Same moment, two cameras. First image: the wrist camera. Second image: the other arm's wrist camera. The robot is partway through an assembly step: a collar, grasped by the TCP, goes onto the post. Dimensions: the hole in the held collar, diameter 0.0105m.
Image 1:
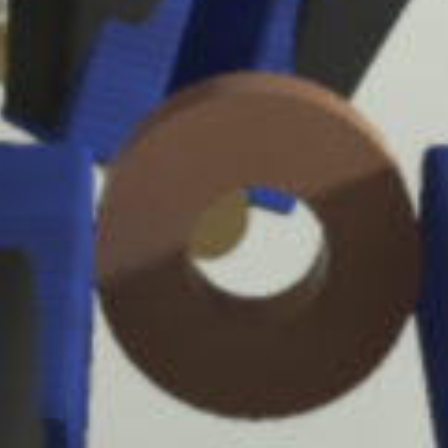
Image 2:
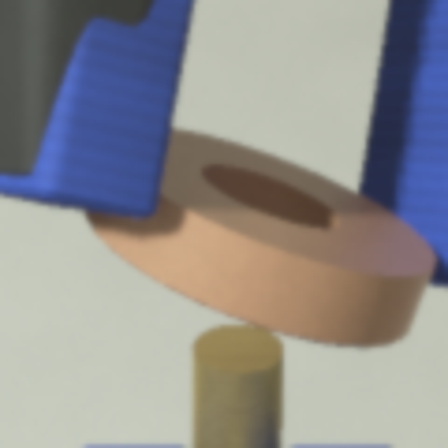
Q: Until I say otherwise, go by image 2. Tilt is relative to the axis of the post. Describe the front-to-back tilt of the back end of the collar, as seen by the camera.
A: Leaning away from the camera
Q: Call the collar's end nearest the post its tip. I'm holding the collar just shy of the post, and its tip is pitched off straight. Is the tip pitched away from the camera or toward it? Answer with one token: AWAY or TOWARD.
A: TOWARD
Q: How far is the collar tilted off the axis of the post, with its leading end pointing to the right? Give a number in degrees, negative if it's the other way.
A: -19
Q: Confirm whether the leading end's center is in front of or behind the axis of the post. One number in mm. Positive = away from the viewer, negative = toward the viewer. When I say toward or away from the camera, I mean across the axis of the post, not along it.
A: -1.7
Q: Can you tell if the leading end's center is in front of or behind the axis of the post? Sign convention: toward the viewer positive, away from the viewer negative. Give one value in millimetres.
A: 1.7
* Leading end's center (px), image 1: (253, 229)
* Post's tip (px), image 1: (212, 218)
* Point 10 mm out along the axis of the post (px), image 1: (262, 262)
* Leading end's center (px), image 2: (245, 265)
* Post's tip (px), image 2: (238, 348)
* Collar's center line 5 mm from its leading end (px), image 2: (268, 200)
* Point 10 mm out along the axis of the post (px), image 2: (240, 223)
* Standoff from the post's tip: 7.6 mm
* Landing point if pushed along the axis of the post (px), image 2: (243, 360)
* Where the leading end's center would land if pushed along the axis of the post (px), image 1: (216, 197)
